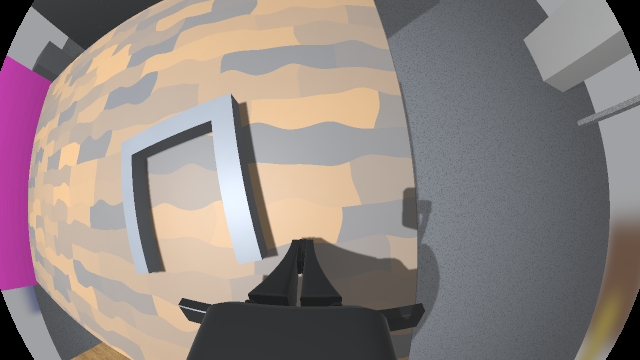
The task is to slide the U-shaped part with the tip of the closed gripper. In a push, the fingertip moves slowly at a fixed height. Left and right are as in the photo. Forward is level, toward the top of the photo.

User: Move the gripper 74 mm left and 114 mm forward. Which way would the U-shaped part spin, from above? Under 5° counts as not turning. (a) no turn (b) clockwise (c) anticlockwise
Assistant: c

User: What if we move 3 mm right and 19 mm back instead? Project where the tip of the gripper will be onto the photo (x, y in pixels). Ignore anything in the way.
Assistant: (307, 270)

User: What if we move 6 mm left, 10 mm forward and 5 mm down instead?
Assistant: (295, 229)

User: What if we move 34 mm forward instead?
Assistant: (303, 196)
